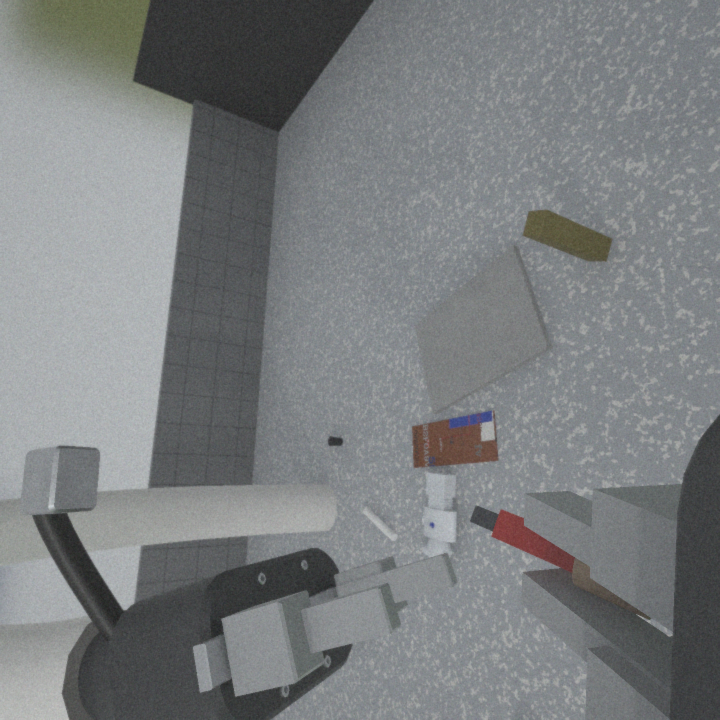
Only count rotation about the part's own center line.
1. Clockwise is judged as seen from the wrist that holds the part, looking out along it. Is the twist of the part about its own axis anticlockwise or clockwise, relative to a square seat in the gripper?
clockwise
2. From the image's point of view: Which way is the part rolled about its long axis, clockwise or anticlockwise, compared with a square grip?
clockwise
